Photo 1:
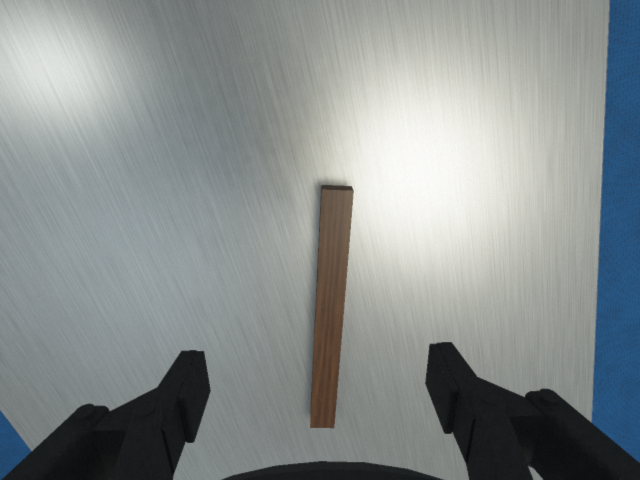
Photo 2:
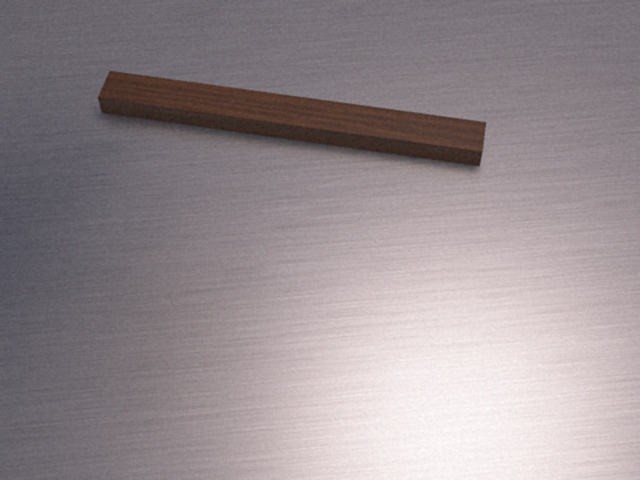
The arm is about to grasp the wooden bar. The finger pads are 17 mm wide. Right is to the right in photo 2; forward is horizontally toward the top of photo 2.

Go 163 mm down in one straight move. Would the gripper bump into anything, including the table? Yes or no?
Yes
